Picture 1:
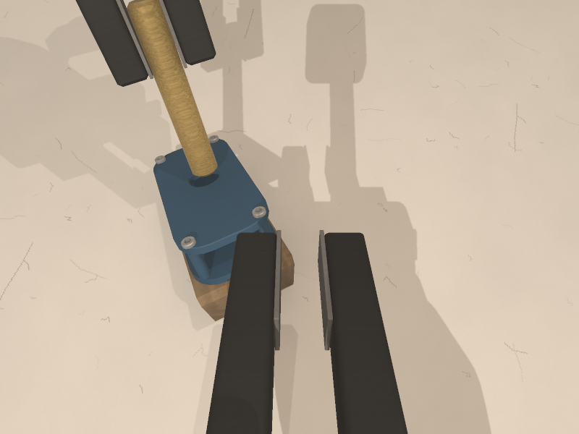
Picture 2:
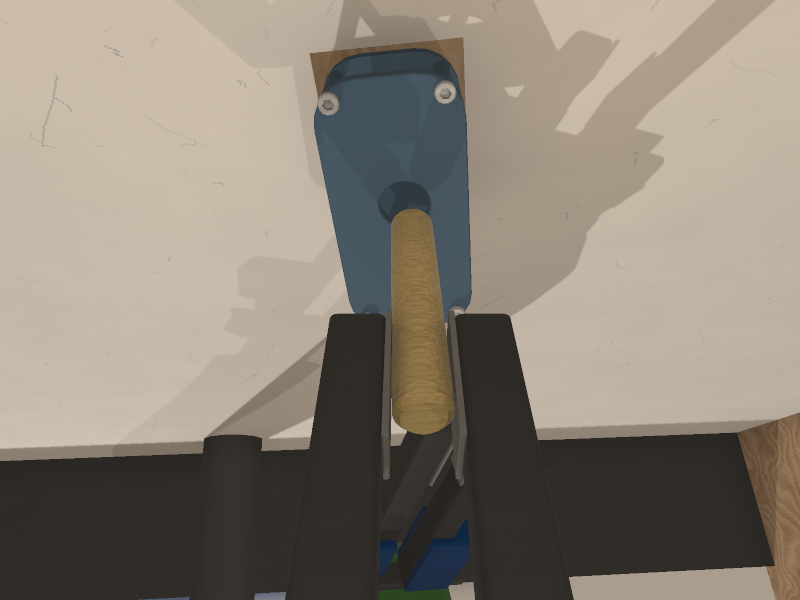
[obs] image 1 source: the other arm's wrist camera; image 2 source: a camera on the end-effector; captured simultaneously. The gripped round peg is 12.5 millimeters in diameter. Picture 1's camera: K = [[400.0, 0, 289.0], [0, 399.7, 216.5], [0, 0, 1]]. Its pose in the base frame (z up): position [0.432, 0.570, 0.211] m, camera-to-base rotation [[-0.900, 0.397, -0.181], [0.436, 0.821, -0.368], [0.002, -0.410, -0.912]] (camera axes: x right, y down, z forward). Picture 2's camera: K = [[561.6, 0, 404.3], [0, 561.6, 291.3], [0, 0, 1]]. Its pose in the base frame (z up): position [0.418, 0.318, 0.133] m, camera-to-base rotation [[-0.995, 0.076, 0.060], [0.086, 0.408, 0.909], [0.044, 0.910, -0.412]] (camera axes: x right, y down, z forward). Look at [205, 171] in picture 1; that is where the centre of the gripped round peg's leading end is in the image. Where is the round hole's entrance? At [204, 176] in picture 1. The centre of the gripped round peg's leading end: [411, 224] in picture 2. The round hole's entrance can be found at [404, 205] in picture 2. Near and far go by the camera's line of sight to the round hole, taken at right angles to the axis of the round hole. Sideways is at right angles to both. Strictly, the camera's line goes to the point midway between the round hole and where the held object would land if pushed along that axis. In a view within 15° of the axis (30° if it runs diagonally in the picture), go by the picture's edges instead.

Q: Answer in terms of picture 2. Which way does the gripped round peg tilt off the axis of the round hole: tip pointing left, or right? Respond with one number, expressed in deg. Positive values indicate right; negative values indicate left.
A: -1
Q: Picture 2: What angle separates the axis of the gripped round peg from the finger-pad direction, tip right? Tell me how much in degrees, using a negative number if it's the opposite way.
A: -1
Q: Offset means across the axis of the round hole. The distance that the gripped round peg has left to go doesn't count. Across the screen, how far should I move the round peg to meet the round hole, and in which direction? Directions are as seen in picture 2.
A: 2.0 mm to the left
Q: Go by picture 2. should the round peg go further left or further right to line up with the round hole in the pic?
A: further left
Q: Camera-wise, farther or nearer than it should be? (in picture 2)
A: Farther
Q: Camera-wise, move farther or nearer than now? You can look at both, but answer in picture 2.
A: Nearer
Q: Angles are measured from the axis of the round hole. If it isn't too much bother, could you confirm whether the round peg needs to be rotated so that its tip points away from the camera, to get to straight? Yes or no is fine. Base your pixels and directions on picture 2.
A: No
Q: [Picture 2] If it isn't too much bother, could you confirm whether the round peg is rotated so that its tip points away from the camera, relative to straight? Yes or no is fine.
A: Yes
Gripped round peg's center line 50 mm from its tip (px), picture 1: [166, 67]
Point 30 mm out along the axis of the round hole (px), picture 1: [181, 122]
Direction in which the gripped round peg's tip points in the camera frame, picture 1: [0.19, 0.77, 0.61]
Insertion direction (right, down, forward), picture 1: [0.20, 0.74, 0.64]
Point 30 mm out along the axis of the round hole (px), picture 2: [404, 262]
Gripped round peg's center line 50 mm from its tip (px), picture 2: [418, 334]
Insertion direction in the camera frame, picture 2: [0.00, -0.62, 0.78]
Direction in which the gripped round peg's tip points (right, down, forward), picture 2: [-0.02, -0.60, 0.80]
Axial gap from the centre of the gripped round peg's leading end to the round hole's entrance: 4.9 mm
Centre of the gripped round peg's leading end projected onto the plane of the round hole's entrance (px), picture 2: [411, 216]
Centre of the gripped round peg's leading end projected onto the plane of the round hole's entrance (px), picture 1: [209, 179]
